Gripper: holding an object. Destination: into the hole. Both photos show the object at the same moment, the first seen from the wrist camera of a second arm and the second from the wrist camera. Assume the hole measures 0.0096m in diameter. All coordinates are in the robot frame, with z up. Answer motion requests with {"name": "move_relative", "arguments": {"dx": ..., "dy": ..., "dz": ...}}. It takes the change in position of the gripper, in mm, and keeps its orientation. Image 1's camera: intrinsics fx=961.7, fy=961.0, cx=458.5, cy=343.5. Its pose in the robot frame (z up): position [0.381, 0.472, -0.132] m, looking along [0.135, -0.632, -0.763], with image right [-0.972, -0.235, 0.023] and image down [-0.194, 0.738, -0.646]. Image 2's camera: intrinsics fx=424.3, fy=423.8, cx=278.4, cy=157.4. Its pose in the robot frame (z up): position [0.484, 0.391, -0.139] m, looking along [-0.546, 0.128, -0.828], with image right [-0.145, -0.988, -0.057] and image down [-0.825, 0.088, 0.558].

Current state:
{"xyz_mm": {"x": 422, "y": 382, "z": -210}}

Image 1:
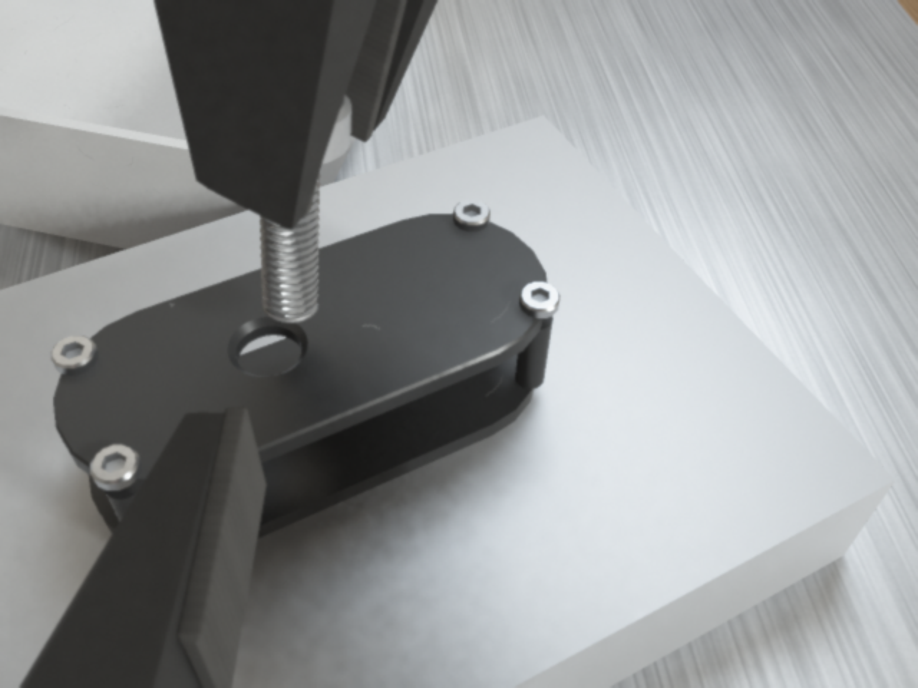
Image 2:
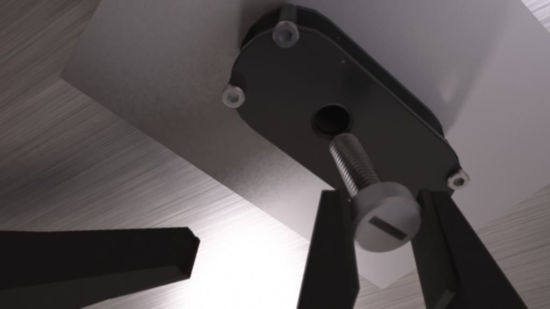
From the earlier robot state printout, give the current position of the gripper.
{"x": 422, "y": 382, "z": -210}
